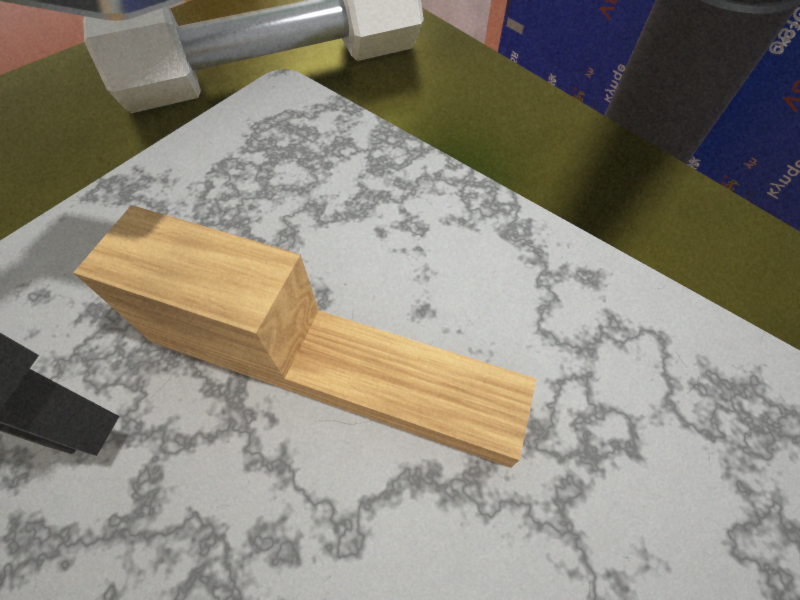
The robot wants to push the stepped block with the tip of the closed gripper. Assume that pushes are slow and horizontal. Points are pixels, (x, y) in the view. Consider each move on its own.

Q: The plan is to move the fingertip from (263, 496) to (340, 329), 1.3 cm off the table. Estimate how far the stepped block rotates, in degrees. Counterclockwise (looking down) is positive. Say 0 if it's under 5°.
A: 29

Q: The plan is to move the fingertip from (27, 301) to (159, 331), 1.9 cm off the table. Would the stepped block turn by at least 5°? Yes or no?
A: No

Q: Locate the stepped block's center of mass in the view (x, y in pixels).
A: (268, 325)
